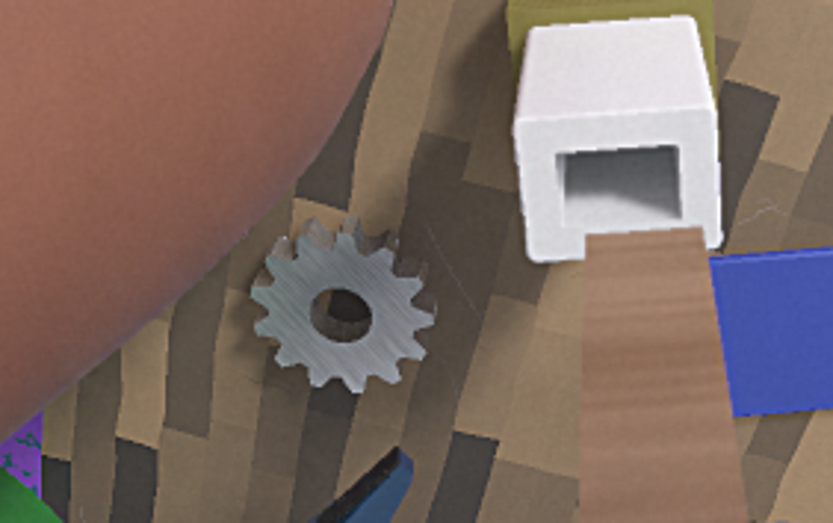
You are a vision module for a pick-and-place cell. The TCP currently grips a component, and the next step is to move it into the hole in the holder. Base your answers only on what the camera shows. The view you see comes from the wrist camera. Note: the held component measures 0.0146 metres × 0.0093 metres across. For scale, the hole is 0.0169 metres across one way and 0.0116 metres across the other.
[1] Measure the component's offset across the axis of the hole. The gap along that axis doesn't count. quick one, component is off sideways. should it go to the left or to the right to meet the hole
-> to the left
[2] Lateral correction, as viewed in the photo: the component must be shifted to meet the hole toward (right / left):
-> Left
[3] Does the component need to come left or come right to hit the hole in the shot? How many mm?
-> Left, 2.9 mm
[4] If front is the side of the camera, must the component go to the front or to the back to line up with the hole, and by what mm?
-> To the front, 1.8 mm.
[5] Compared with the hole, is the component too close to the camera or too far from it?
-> Too far
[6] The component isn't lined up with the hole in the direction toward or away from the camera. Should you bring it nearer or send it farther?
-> Nearer
